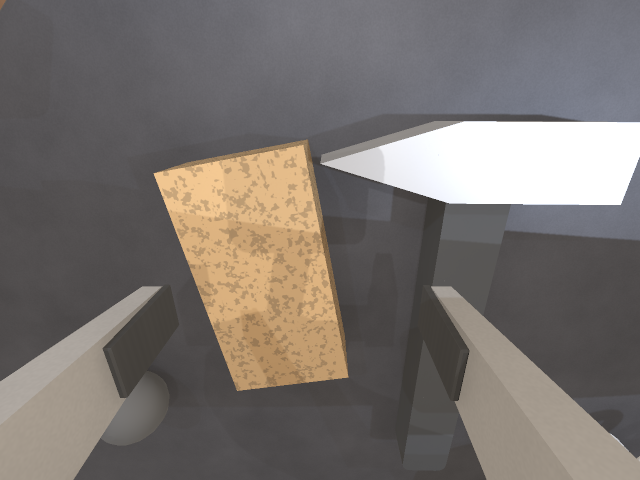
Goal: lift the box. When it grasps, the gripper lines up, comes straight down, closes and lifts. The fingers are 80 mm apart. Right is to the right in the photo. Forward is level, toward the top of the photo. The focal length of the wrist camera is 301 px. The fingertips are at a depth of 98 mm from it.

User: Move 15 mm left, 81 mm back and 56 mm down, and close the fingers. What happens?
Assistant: It slips out as the fingers close.

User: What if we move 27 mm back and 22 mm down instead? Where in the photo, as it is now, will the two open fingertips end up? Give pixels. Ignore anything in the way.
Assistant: (210, 328) and (397, 328)

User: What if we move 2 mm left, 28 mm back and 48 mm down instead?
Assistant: (225, 297) and (382, 297)
